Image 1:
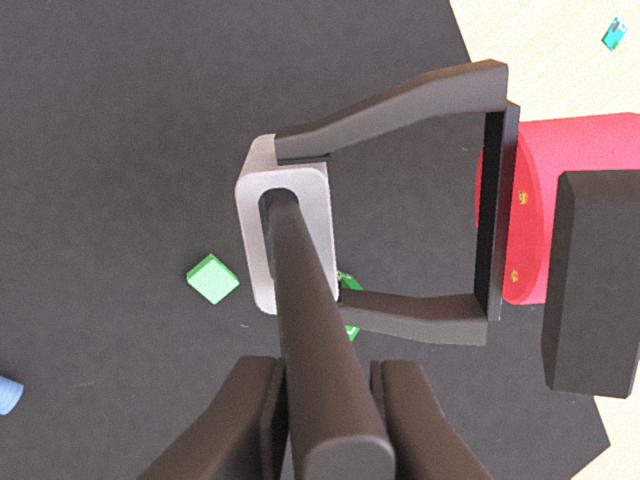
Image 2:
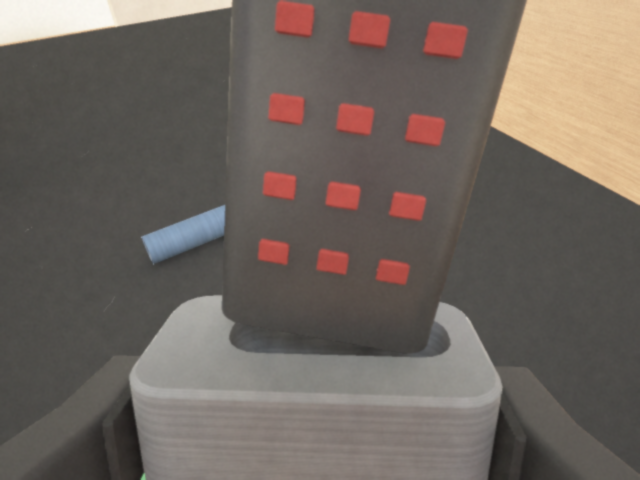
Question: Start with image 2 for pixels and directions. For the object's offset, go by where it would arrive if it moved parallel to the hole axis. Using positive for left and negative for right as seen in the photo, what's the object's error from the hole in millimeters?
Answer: +3 mm

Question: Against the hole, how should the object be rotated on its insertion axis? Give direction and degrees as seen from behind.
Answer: Anticlockwise 4°

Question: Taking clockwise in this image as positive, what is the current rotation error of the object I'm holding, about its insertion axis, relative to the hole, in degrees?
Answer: +4°

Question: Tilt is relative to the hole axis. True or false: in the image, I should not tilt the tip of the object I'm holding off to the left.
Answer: True

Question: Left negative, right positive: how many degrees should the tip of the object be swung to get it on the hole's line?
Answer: 7°

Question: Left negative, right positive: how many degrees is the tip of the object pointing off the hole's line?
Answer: -7°

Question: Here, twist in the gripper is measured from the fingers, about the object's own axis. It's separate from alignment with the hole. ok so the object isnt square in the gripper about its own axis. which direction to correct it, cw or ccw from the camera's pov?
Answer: cw

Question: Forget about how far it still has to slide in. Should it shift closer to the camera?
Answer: No

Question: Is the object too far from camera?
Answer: No

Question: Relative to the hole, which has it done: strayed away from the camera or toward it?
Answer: toward

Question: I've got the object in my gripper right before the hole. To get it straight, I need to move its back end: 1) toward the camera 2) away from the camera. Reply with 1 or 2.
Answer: 2

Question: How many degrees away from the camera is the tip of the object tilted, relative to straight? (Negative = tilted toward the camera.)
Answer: 7°
